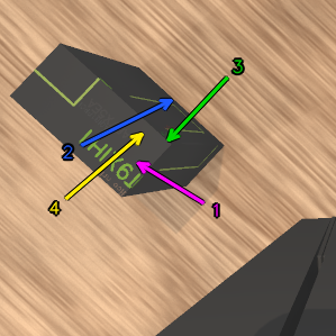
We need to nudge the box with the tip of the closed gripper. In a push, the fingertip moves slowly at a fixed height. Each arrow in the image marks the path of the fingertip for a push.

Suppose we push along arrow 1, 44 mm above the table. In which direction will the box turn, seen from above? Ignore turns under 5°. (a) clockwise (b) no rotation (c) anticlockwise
a
